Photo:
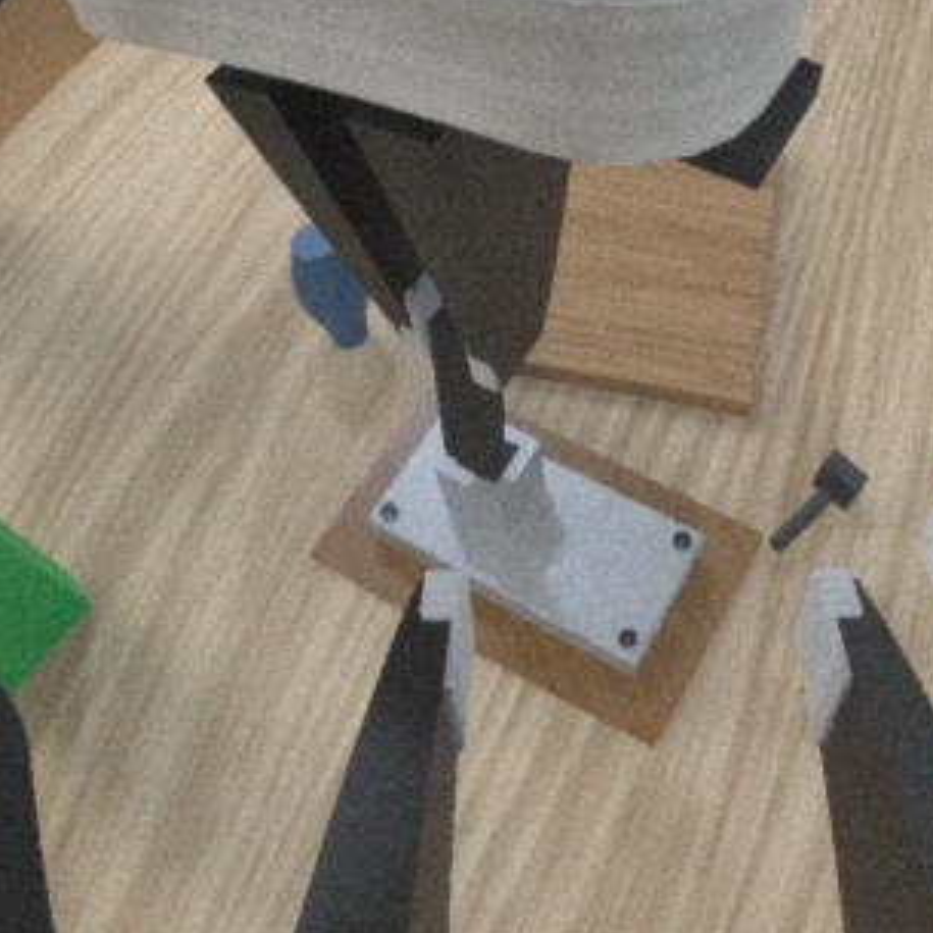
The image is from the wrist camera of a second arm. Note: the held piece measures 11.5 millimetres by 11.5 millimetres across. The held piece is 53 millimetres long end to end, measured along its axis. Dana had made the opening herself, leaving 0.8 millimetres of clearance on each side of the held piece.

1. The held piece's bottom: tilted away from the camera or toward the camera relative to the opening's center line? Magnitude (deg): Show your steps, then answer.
Bottom at (475, 450)
30 mm back along its center line: (469, 378)
If it were straight, that would be at (461, 388)
The difference has a component of 7.9 px away from the camera
At about 3.46 px/mm, that's 7.9 / 3.46 = 2.3 mm
Its upper end leans asin(2.3 / 30) = 4° that way, so its bottom points toward the camera
=> Toward, 4°
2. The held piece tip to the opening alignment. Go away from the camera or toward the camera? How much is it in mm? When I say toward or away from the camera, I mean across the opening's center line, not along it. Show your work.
Bottom at (475, 450), opening at (487, 455)
Gap along the axis ≈ 9.4 mm
Pushed straight in, it lands at (479, 467)
Its miss has a component of 10.0 px toward the camera
Scale that way ≈ 3.15 px/mm
Offset = 10.0 / 3.15 = 3.2 mm
=> Away, 3.2 mm
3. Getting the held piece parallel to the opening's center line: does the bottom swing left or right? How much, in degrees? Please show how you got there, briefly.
Bottom at (475, 450)
30 mm back along its center line: (469, 378)
If it were straight, that would be at (461, 388)
The difference has a component of 9.2 px right
At about 4.24 px/mm, that's 9.2 / 4.24 = 2.2 mm
Its upper end leans asin(2.2 / 30) = 4° that way, so its bottom points left
=> Right, 4°
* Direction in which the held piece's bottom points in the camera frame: [-0.03, 0.49, 0.87]
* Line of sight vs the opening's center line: 30°
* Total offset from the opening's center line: 4.4 mm
